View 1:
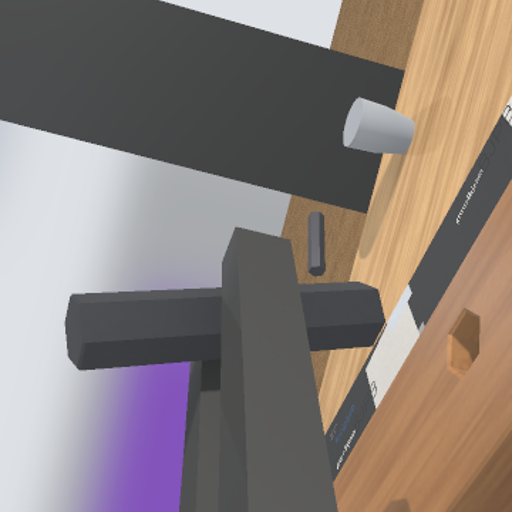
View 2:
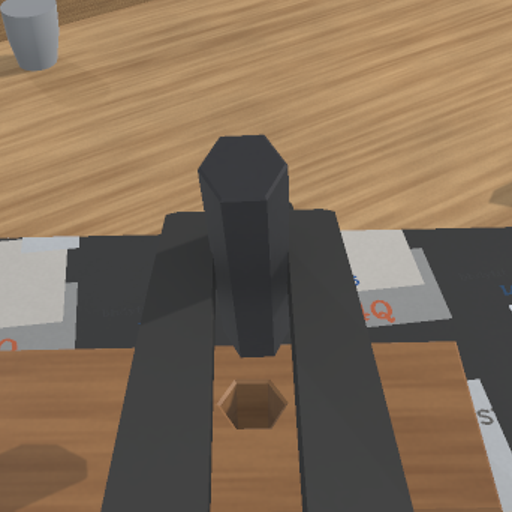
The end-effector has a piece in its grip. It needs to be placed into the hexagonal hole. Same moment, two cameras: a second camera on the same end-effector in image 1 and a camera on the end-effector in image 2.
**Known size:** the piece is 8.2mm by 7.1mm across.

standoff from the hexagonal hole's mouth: 13.0 mm
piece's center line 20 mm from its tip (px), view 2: (250, 254)
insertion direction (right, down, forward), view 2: [0.02, 0.82, 0.57]

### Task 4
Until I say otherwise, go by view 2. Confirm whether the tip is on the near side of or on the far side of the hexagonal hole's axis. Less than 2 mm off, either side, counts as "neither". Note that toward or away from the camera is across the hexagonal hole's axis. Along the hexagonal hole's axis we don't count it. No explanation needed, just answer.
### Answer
neither

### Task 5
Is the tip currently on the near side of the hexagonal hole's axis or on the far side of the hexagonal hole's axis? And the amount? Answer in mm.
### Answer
0.5 mm to the far side
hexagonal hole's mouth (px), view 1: (462, 343)
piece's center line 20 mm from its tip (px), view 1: (219, 322)
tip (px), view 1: (367, 313)
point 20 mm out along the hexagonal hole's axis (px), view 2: (250, 292)
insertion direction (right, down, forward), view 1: [0.96, 0.24, 0.16]
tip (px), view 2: (256, 330)

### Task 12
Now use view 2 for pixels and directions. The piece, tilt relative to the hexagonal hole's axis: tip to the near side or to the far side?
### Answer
far side

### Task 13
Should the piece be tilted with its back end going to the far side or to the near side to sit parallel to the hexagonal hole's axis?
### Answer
far side
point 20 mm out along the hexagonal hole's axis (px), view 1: (312, 307)
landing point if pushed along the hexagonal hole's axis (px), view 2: (258, 400)
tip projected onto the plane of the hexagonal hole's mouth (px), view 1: (464, 336)
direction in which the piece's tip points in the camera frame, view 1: [0.91, 0.00, 0.42]
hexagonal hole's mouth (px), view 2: (252, 403)

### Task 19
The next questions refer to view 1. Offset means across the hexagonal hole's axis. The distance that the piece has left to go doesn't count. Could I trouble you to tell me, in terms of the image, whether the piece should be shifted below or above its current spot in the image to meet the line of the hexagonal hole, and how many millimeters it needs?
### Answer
Below, 0.9 mm

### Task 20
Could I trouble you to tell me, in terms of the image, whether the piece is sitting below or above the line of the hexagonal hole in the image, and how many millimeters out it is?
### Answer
Above, 0.9 mm
